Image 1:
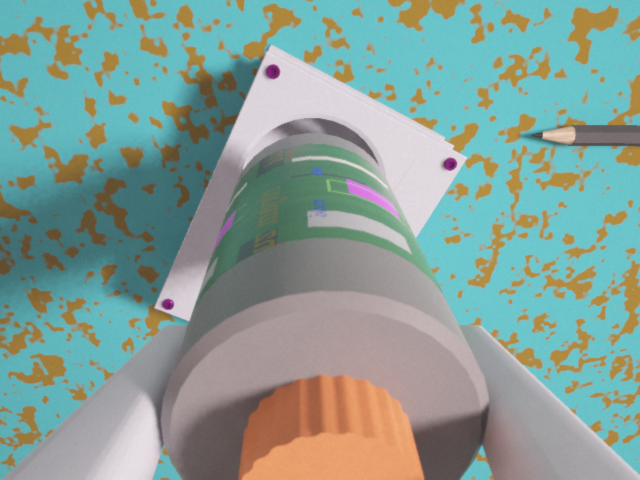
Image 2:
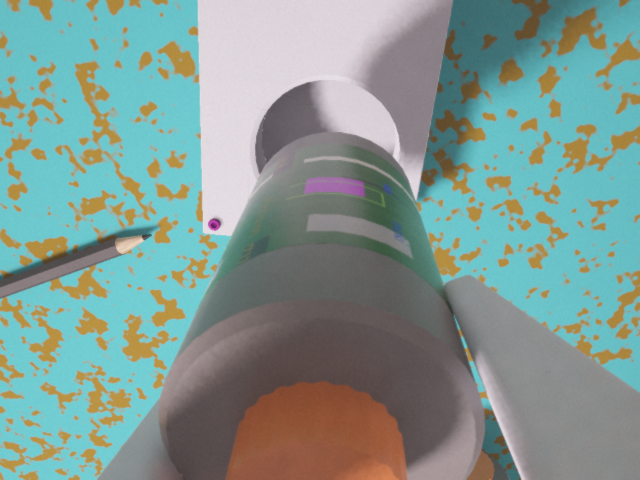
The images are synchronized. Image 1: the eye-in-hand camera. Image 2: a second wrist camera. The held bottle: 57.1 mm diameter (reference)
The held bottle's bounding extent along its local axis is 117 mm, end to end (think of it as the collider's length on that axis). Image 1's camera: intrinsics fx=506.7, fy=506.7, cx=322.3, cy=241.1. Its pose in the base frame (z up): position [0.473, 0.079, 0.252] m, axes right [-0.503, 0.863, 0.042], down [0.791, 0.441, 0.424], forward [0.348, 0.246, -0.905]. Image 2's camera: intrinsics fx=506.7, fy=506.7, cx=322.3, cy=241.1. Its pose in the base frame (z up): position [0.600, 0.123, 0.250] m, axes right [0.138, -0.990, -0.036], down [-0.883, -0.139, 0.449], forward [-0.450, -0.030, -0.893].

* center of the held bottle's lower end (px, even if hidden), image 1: (312, 211)
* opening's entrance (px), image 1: (311, 189)
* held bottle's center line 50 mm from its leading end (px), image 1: (317, 281)
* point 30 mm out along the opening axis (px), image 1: (313, 214)
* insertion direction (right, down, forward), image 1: [-0.04, -0.42, 0.90]
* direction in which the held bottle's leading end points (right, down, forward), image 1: [-0.04, -0.43, 0.90]
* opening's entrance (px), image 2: (327, 155)
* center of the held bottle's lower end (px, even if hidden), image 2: (332, 209)
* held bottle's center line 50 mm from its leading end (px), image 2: (328, 281)
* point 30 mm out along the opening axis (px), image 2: (324, 179)
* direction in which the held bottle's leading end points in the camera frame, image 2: [0.04, -0.44, 0.89]
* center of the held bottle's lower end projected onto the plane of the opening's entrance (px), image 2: (334, 169)
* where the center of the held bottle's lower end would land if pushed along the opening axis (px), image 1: (310, 173)
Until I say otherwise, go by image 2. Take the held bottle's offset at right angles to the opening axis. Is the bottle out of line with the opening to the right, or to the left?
right
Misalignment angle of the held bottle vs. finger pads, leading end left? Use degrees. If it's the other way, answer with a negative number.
-2.5
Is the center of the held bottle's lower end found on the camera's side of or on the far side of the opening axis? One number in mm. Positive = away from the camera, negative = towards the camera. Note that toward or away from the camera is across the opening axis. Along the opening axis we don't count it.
+6.2
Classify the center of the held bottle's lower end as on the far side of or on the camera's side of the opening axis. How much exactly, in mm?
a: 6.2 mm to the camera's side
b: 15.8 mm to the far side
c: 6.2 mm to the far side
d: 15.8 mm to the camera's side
c
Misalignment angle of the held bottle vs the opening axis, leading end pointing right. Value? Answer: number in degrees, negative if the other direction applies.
+0.3
